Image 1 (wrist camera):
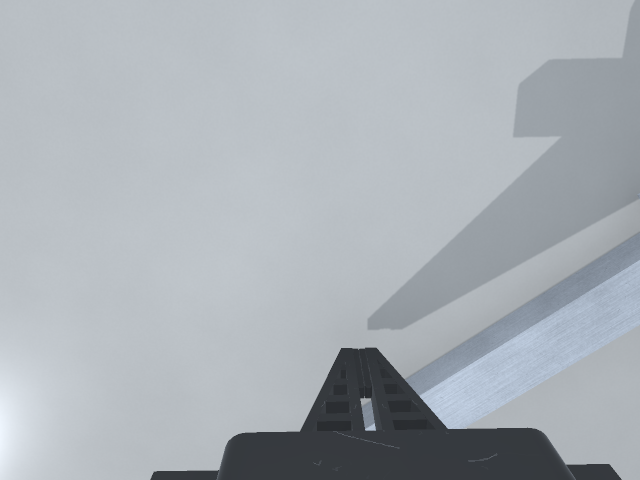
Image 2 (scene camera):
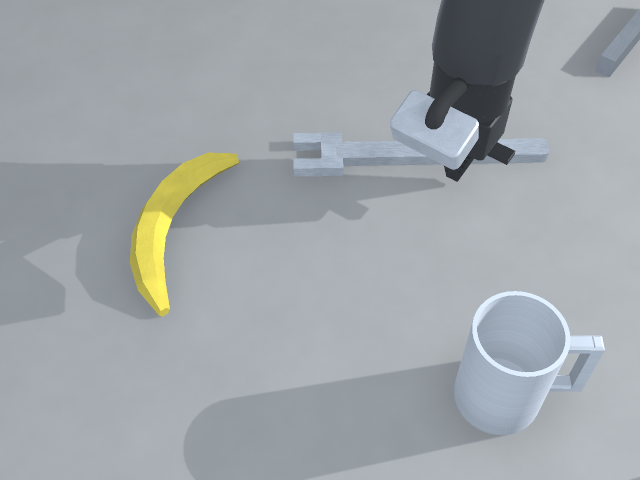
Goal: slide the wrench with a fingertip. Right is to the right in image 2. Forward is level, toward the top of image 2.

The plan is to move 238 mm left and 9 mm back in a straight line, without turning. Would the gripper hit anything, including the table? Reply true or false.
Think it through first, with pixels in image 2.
Path of the gripper's tip: [452, 177] to [202, 185]
Height above the table: 7 mm to 7 mm
After 226 mm, a finger hits the banana at [210, 177].
Answer: true
